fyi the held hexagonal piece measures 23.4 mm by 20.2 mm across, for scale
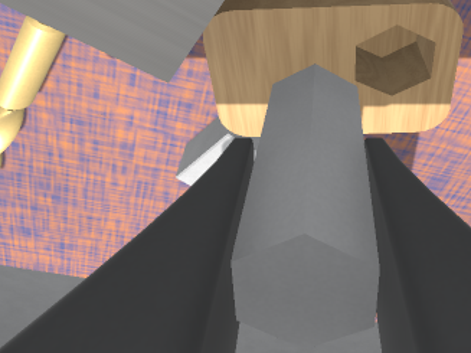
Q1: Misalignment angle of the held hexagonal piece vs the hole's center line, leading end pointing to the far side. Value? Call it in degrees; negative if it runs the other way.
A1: 10

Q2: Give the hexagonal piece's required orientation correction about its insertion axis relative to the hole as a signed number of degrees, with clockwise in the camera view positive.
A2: -2°

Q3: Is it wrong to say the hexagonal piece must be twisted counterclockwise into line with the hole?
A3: No
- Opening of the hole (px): [394, 62]
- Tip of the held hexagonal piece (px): [314, 105]
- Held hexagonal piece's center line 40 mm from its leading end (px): [306, 258]
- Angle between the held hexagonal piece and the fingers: 4°
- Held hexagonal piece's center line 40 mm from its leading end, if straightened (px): [317, 285]
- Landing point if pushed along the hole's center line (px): [314, 74]
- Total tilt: 10°
